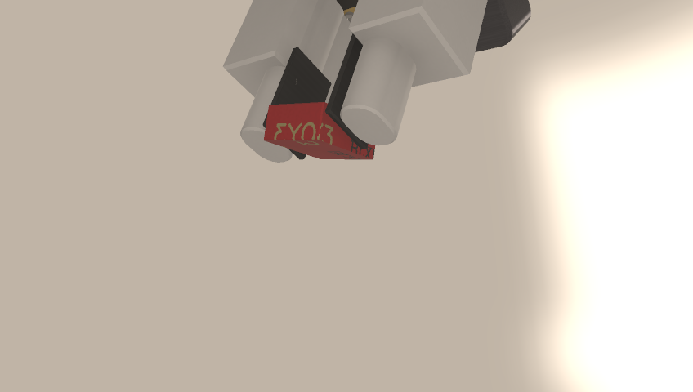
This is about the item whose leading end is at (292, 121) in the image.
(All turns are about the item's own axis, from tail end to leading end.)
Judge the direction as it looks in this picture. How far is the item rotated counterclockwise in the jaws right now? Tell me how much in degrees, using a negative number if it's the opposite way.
-7
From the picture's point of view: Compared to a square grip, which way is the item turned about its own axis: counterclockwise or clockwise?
clockwise
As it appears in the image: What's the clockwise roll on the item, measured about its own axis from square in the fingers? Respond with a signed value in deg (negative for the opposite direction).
7
